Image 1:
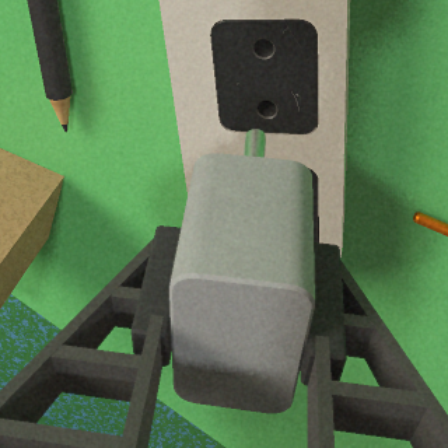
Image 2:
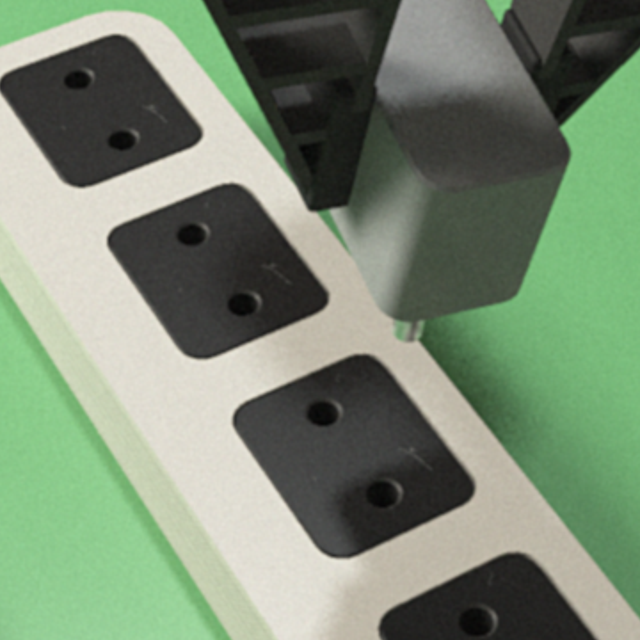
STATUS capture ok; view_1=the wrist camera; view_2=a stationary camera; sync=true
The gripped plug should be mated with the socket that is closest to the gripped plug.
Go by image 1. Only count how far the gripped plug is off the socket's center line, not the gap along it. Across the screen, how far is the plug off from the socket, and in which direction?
3.7 mm to the right
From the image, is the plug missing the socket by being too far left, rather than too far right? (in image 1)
No
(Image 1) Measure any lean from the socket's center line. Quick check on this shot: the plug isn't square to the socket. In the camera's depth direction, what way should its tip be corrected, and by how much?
Away from the camera, 5.3°
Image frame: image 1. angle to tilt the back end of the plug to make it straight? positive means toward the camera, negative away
+5.3°
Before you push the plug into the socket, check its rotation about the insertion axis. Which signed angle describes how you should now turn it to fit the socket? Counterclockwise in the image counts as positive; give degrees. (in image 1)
+8.1°
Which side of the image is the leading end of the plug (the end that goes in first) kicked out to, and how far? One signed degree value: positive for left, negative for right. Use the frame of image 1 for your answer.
8.1°
